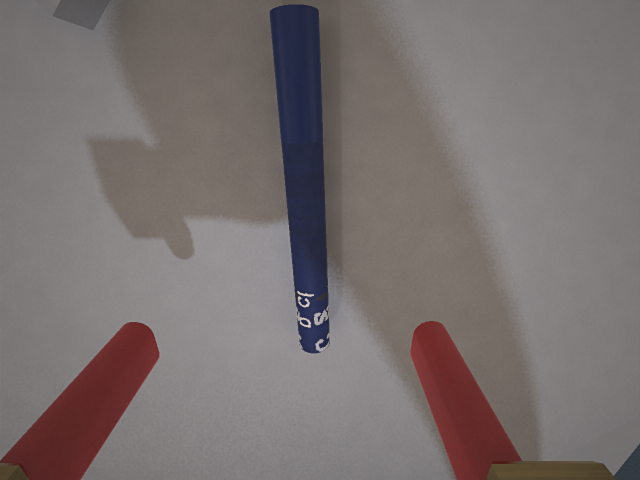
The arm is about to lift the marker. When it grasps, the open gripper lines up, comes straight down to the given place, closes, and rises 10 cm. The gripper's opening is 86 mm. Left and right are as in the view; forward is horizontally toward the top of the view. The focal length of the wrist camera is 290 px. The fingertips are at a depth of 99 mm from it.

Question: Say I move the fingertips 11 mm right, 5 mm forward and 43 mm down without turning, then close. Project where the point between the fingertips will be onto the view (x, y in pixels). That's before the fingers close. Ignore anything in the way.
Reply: [317, 266]

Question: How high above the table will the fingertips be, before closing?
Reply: 7 mm

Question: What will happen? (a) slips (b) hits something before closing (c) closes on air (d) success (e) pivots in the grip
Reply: d
